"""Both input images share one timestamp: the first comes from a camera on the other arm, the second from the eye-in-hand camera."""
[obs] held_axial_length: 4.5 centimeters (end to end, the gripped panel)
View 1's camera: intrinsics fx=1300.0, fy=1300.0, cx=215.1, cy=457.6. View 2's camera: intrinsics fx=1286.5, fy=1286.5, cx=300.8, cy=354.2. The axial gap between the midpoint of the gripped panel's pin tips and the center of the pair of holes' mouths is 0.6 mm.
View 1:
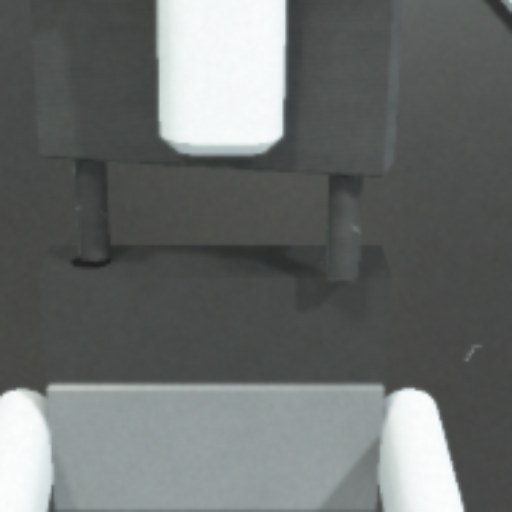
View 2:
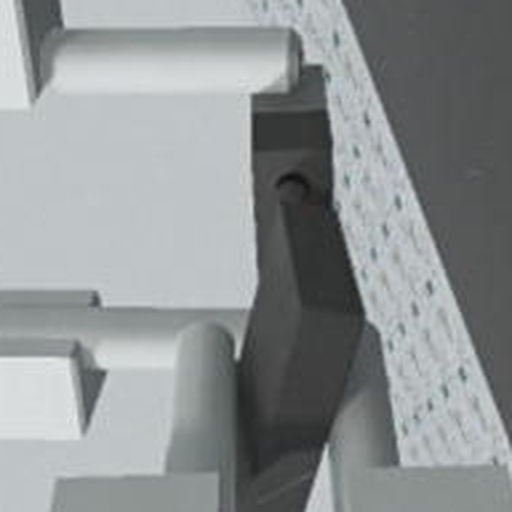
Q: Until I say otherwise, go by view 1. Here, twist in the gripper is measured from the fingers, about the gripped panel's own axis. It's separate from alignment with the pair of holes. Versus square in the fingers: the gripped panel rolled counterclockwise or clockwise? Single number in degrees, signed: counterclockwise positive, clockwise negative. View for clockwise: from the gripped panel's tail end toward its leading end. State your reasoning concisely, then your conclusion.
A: Across its leading end, its midline runs from (80, 259) to (357, 281)
Square in the fingers, that would run from (71, 270) to (359, 270)
So it's rolled about 15° clockwise
So: -15

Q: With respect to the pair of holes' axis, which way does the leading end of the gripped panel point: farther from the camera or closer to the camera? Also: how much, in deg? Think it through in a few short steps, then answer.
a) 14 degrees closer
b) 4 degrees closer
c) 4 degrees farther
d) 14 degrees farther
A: If it were straight, the gripped panel would be seen about 69° from end-on
It's seen about 73° from end-on
Its tail end leans 73 - 69 = 4° farther from the camera, so its leading end points closer to the camera
So: b

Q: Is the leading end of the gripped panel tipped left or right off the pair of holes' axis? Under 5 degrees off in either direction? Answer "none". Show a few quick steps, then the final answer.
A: Leading end at (215, 270)
10 mm back along its center line: (215, 196)
If it were straight, that would be at (215, 197)
The difference has a component of 0.3 px left
At about 7.68 px/mm, that's 0.3 / 7.68 = 0.0 mm
Its tail end leans asin(0.0 / 10) = 0° that way
So: none

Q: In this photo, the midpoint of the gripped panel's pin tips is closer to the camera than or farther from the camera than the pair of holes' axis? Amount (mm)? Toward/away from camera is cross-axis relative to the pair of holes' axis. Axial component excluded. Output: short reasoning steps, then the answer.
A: View 1: leading end at (215, 270), pair of holes at (215, 261)
View 2: leading end at (265, 286), pair of holes at (296, 283)
Let g be the gap along the axis, d the offset away from view 1's camera, and s the offset to the right in view 1
s ≈ 0.0 mm
In view 1 it looks -1.2 mm out along the axis: 0.94 g + 0.35 d = -1.2
In view 2 it looks -5.2 mm across the axis (right is positive): 1.0 d - 0.01 s = -5.2
Solving: g = 0.7 mm, d = -5.2 mm
So: 5.2 mm closer

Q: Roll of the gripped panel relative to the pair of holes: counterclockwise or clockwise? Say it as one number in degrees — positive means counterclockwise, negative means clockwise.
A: -16
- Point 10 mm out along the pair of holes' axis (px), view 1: (215, 190)
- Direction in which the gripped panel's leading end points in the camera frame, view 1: [0.00, 0.91, 0.42]
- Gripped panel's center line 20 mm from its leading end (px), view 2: (275, 353)
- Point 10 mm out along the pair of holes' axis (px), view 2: (298, 315)
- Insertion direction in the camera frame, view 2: [-0.03, -0.55, 0.84]
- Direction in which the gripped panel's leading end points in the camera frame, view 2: [-0.10, -0.54, 0.84]
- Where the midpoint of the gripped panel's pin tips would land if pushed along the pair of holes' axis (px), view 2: (265, 284)
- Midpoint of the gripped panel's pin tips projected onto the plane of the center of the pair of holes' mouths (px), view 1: (215, 274)
